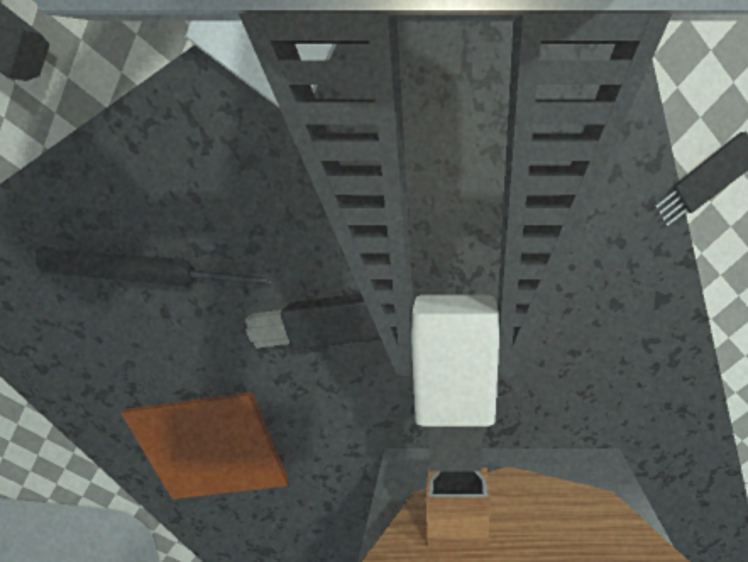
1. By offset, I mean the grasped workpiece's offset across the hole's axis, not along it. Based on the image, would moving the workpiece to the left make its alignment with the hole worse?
Yes
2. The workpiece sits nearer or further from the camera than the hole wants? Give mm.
Nearer, 3.0 mm.
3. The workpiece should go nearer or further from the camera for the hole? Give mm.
Further, 3.0 mm.
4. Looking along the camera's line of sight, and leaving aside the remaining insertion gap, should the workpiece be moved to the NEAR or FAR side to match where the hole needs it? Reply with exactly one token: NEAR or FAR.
FAR
